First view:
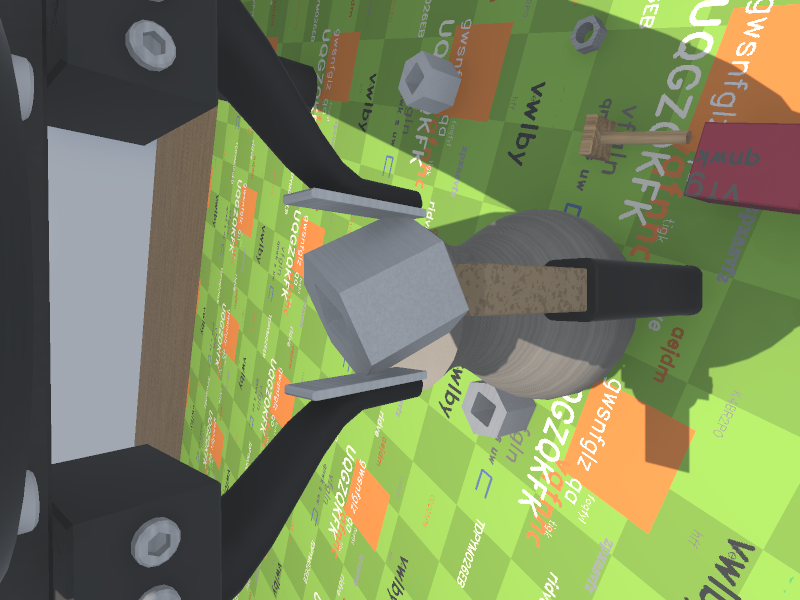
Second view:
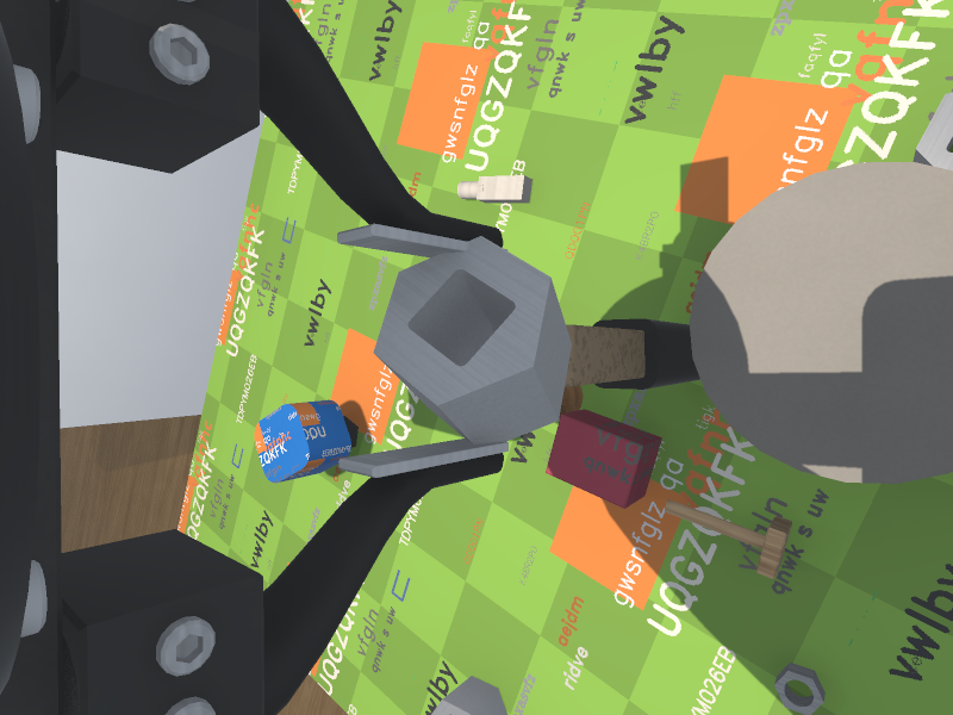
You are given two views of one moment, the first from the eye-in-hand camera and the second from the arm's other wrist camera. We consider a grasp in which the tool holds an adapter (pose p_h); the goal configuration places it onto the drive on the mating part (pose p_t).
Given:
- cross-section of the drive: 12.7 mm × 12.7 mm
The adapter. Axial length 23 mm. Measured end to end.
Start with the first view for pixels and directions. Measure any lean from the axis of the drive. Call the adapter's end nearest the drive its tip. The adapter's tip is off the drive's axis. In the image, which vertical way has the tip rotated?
Up
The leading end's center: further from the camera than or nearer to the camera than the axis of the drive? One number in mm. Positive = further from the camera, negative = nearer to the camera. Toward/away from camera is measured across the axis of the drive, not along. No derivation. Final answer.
-2.4
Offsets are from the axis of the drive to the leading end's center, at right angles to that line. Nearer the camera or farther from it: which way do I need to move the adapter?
Farther from it.
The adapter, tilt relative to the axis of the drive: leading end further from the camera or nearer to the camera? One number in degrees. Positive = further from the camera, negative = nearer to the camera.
-15.3
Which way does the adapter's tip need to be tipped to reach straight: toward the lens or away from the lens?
Away from the lens, by 15.3°.
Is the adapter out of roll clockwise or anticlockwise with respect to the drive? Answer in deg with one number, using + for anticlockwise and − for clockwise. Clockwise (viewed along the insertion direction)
-31.4
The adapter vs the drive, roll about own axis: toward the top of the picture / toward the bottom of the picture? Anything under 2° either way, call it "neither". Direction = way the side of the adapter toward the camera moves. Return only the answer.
down
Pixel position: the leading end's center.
(426, 272)
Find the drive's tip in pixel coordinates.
(465, 289)
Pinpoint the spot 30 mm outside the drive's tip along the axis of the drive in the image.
(364, 289)
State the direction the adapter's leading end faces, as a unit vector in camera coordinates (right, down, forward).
[0.83, -0.44, 0.34]
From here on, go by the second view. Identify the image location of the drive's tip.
(545, 355)
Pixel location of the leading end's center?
(497, 375)
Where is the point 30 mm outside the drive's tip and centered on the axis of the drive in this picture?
(462, 357)
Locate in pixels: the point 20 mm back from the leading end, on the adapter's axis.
(467, 326)
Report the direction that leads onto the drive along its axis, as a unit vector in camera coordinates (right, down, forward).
[0.56, -0.01, 0.83]
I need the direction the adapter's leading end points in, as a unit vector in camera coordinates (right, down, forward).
[0.28, 0.43, 0.86]
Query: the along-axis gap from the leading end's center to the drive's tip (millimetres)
14.9 mm
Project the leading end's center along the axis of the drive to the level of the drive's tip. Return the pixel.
(535, 373)
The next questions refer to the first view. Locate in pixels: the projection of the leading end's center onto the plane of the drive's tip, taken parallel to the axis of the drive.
(472, 274)
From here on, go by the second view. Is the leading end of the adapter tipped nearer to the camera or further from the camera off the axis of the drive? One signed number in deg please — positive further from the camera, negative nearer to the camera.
17.6
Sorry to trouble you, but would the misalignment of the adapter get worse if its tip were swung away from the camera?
Yes
